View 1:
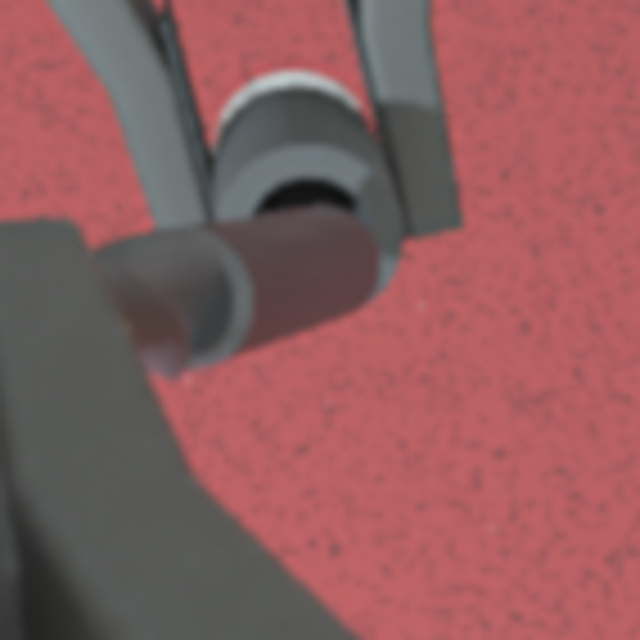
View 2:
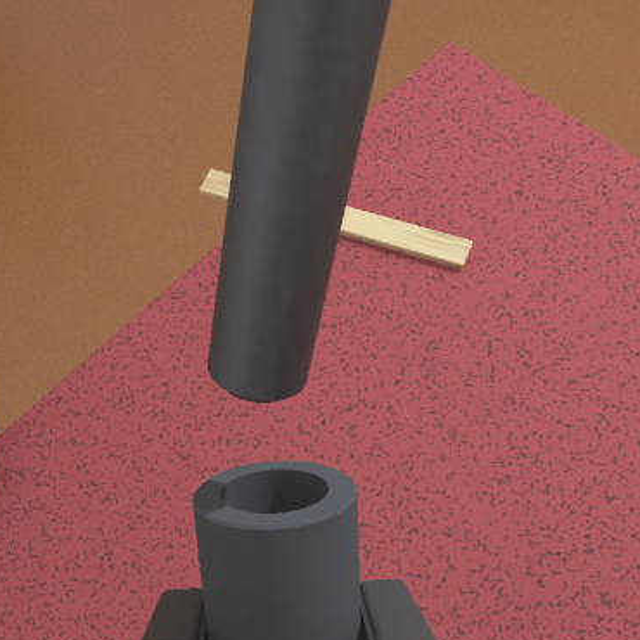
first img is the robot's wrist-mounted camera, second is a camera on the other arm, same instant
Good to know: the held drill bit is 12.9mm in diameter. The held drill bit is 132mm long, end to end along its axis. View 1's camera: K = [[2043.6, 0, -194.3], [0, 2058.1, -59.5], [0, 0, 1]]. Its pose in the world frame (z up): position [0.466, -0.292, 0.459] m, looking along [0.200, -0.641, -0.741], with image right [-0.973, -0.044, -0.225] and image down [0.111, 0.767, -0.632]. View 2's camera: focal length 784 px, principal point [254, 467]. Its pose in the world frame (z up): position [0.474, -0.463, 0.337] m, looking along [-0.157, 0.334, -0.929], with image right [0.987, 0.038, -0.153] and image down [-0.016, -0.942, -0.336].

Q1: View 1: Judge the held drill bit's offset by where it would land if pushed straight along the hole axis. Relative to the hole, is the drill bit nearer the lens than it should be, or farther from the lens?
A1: Nearer
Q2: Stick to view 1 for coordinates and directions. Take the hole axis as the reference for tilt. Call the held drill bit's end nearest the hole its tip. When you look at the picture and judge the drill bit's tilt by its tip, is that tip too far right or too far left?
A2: The tip is too far right.
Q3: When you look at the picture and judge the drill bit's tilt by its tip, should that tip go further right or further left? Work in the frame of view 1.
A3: The tip should go further left.
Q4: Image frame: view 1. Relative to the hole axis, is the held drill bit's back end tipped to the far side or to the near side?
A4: near side
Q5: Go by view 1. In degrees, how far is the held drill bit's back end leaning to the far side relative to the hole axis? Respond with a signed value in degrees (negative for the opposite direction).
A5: -17
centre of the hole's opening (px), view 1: [309, 235]
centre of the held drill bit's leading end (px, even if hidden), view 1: [326, 263]
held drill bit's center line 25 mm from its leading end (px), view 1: [273, 276]
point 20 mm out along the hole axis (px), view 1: [319, 285]
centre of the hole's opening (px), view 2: [274, 490]
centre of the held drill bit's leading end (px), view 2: [255, 379]
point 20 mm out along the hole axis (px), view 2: [264, 347]
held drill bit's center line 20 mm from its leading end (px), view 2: [281, 231]
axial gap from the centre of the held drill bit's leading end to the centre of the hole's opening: 16.2 mm
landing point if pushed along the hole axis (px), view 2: [264, 494]
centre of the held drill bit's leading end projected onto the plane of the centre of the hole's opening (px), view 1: [318, 223]
